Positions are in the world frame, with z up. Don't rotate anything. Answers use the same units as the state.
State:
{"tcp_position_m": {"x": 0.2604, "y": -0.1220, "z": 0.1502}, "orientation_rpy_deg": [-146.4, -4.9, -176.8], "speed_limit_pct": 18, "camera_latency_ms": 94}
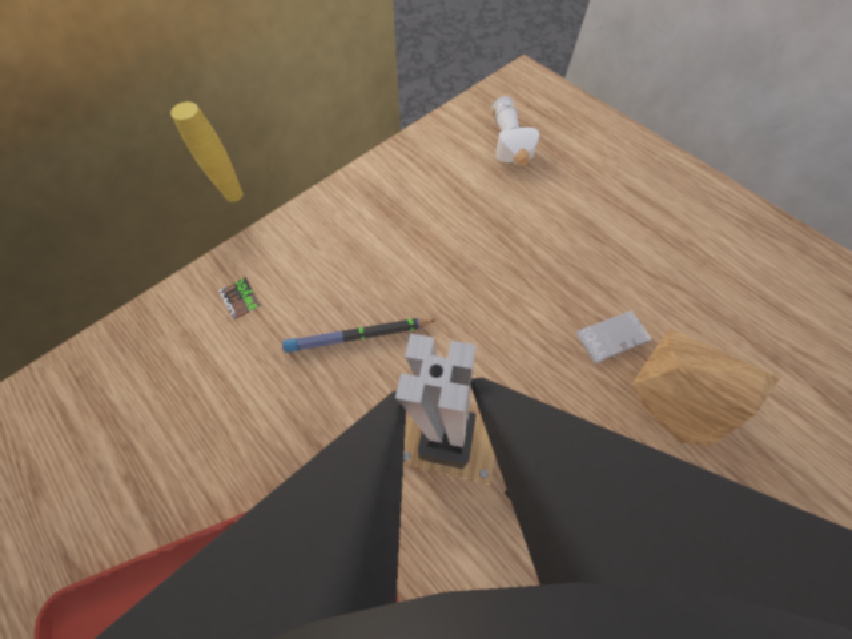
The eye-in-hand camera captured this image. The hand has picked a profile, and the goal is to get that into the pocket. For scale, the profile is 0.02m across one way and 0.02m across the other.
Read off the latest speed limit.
18%
